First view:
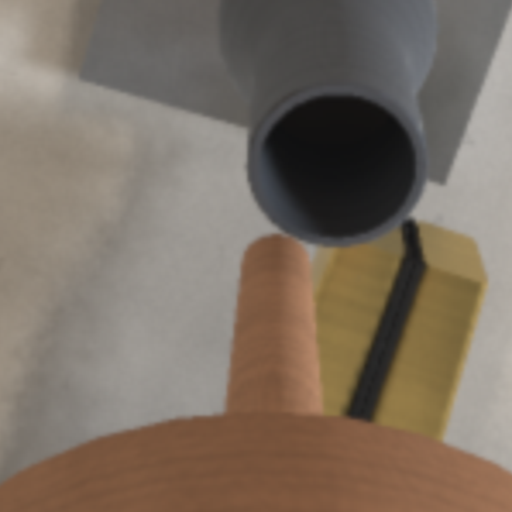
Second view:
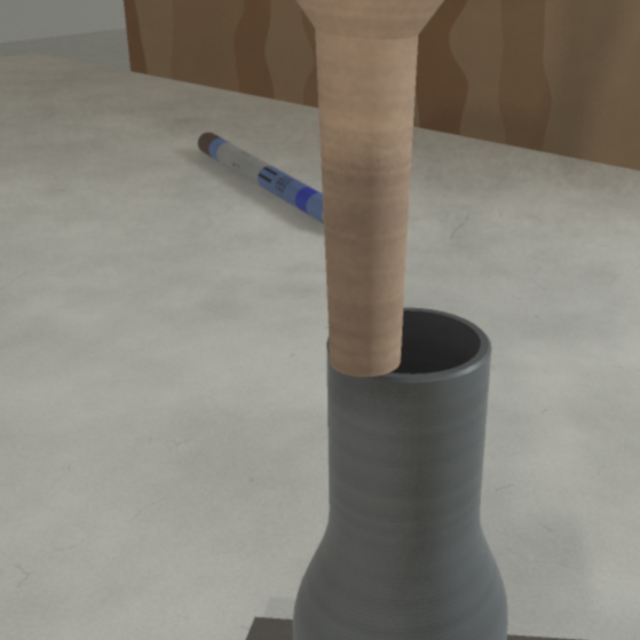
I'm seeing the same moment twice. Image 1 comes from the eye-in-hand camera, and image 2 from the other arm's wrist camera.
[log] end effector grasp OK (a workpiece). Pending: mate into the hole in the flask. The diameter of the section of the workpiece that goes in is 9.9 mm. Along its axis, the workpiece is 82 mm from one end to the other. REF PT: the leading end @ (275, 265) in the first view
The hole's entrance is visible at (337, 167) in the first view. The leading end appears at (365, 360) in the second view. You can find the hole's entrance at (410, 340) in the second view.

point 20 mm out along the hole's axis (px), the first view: (343, 252)
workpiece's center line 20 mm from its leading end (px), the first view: (274, 362)
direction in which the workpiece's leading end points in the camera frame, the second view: [-0.09, 0.90, 0.43]
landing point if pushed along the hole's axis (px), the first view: (276, 251)
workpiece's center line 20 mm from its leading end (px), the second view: (366, 192)
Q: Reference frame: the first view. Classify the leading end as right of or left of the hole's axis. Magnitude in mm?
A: 7.4 mm left
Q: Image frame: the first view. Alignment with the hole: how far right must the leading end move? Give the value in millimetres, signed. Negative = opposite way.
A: 7.4
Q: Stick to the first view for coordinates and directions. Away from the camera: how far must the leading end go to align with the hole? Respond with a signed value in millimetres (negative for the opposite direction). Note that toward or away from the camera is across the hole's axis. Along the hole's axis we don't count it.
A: -10.6
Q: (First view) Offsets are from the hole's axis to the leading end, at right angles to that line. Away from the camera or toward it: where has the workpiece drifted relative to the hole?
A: Away from it
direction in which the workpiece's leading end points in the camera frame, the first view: [0.01, -0.29, 0.96]
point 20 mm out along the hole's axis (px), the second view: (414, 190)
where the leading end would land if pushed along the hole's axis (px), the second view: (365, 384)
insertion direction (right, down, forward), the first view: [0.01, -0.29, 0.96]
